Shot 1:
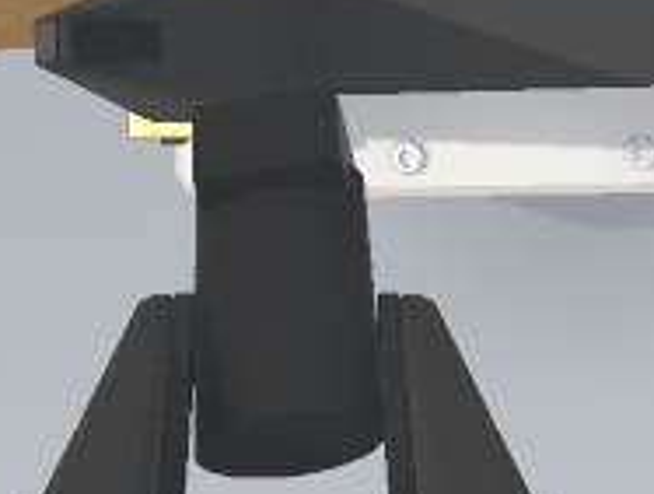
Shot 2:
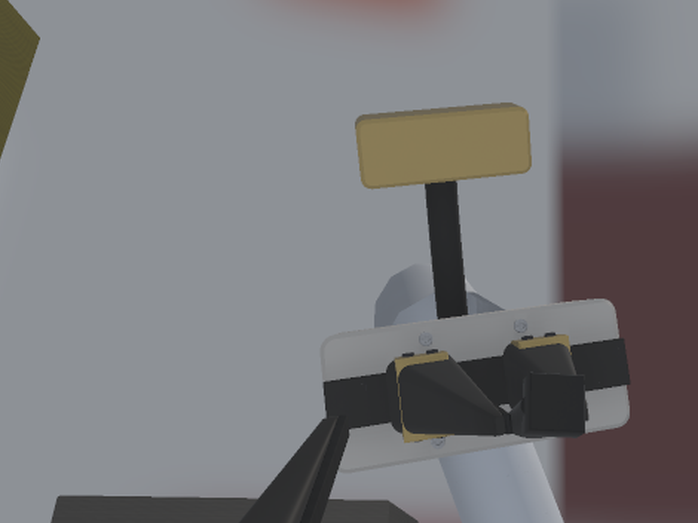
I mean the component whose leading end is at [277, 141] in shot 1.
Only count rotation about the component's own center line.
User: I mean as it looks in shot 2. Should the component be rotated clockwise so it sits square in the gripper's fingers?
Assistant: no
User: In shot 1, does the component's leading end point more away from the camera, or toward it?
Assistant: away
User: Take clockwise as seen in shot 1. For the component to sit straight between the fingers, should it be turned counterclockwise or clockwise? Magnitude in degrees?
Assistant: 11° clockwise
